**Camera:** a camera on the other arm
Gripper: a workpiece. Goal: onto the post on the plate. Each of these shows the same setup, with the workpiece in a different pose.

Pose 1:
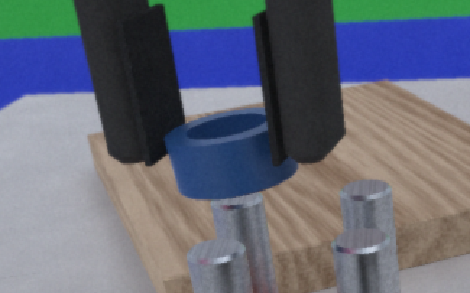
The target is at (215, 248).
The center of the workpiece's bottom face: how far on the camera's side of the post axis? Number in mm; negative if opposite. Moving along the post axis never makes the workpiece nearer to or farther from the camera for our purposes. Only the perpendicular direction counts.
-4.4
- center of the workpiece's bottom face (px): (239, 178)
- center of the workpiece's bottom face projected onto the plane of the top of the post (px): (248, 234)

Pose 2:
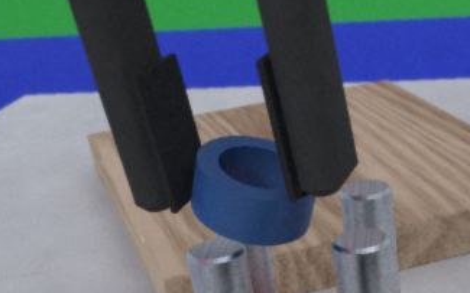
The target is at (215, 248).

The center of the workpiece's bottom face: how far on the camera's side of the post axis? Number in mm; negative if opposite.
-4.8
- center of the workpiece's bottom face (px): (251, 212)
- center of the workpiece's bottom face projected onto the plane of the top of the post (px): (254, 232)

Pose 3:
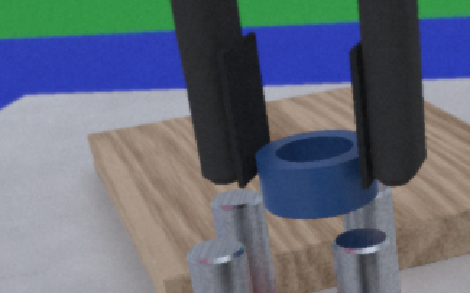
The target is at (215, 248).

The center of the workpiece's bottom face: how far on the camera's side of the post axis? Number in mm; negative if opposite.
-9.3
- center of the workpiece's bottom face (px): (321, 197)
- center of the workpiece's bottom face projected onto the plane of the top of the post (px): (323, 214)

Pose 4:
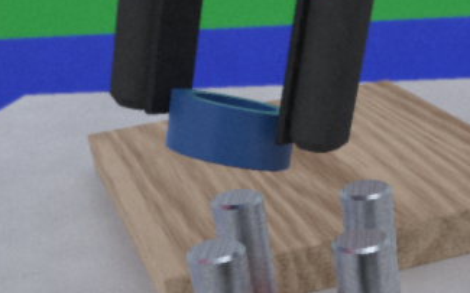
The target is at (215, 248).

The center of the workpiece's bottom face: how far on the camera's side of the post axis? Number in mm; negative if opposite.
-4.9
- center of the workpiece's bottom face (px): (228, 156)
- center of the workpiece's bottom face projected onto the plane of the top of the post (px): (241, 234)

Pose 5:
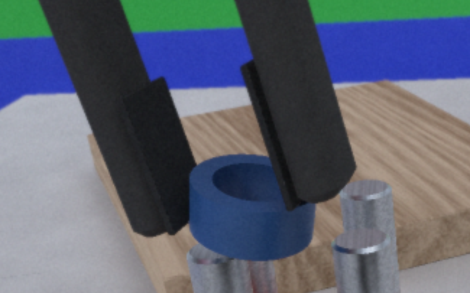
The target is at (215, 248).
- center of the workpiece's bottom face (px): (251, 230)
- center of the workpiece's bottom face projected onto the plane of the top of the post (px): (254, 245)
